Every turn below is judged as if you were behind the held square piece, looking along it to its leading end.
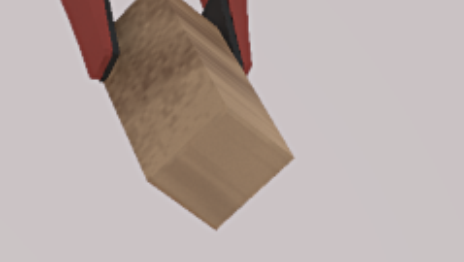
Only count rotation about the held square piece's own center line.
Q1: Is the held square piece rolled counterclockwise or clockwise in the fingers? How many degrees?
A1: counterclockwise, 28°
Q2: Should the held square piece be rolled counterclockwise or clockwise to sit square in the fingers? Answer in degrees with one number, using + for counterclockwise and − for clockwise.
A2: -28
